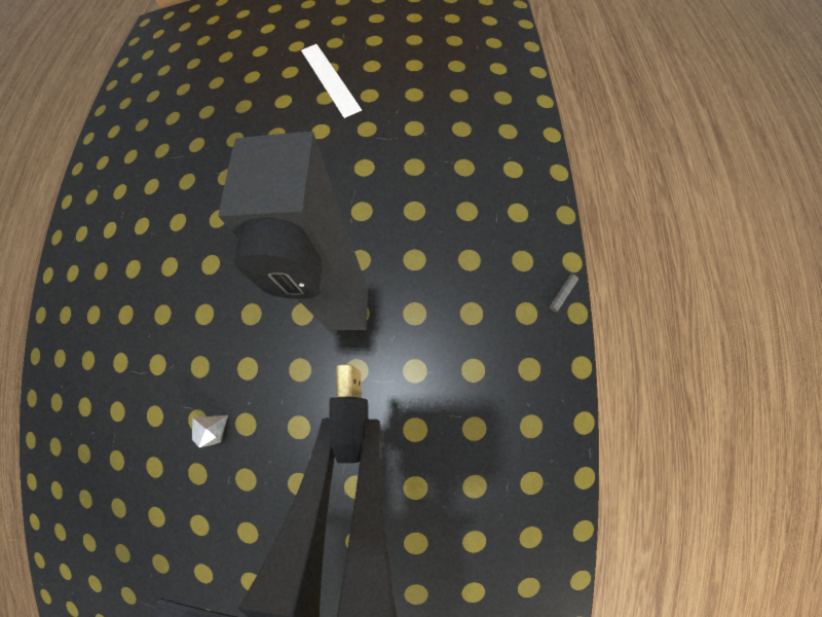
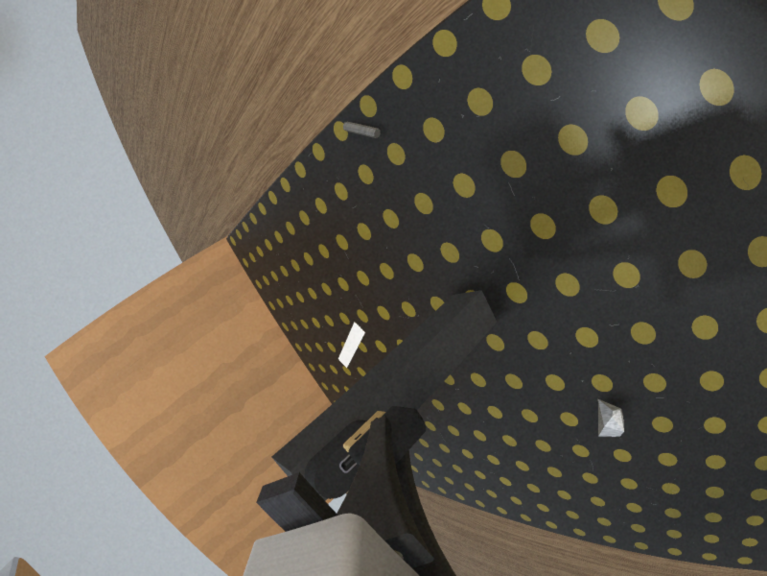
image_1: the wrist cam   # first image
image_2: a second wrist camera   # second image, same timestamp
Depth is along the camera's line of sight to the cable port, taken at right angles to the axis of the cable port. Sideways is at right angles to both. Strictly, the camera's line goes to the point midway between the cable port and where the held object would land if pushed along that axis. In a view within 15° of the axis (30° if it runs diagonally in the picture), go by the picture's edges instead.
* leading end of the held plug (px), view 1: (349, 368)
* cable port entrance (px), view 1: (286, 284)
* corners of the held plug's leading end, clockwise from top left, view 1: (335, 364), (351, 364), (361, 371), (347, 371)
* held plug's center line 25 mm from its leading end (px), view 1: (351, 444)
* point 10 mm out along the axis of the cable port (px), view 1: (284, 311)
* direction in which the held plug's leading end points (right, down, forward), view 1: [-0.04, -0.97, 0.22]
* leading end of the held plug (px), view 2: (363, 431)
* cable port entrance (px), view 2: (358, 453)
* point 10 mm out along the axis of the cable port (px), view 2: (369, 457)
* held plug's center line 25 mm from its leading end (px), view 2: (397, 440)
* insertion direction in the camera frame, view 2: [-0.58, 0.12, 0.81]
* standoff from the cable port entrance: 29.3 mm
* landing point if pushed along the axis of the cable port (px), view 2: (332, 420)
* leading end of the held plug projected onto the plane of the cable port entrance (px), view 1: (352, 283)

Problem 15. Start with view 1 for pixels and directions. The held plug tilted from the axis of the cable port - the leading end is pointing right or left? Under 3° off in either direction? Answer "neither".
neither

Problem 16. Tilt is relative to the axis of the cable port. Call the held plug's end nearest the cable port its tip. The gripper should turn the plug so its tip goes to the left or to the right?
So the tip goes to the right.

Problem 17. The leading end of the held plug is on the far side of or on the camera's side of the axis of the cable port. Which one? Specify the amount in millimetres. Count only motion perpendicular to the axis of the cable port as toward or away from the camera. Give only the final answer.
camera's side, 6.5 mm

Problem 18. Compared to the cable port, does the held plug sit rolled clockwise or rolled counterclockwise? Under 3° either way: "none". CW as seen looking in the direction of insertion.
none

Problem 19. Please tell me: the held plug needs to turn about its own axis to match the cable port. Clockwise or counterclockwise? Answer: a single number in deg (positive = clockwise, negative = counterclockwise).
1

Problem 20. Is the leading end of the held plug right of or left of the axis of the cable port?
right

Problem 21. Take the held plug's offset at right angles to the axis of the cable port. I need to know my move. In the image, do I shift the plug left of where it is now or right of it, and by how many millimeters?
Left of it, 23.0 mm
